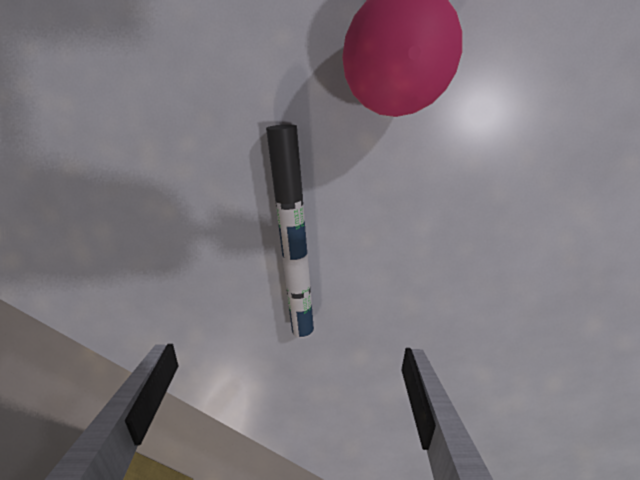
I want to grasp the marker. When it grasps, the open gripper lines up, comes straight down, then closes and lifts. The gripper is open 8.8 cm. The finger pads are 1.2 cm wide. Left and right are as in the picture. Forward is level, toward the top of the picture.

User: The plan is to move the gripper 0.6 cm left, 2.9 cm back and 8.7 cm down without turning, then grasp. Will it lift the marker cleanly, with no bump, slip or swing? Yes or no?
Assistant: Yes

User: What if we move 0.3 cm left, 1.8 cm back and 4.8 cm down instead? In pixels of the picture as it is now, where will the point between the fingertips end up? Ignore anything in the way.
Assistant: (292, 311)

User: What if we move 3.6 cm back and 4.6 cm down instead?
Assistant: (299, 339)

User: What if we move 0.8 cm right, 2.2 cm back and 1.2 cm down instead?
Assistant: (311, 371)

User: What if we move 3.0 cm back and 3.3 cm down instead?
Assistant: (297, 347)

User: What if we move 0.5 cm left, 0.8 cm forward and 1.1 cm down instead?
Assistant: (278, 320)

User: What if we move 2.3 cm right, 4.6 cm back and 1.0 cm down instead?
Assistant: (343, 409)

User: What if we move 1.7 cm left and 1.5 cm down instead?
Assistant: (252, 329)

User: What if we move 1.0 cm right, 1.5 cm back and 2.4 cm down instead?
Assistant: (315, 340)
